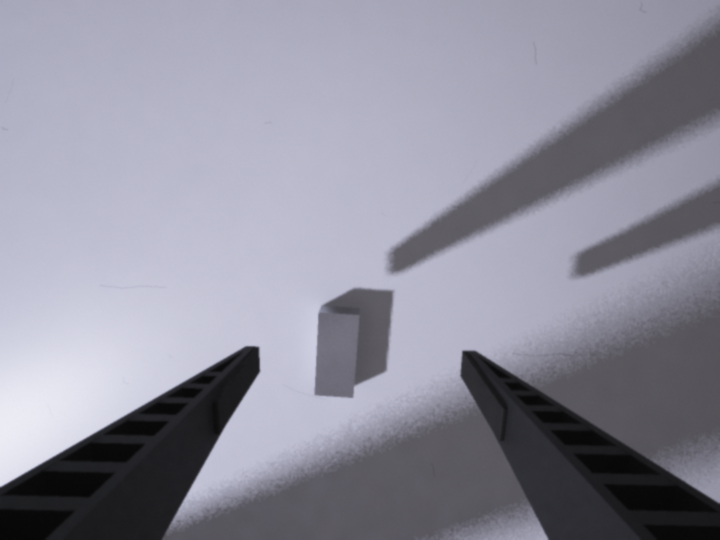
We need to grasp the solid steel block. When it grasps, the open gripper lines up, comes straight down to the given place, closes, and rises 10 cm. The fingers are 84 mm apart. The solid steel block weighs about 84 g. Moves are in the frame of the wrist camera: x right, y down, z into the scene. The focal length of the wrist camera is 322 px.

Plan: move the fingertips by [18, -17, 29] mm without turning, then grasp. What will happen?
It slips out as the fingers close.

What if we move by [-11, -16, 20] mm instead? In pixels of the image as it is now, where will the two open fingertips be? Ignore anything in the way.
[249, 313] and [424, 317]
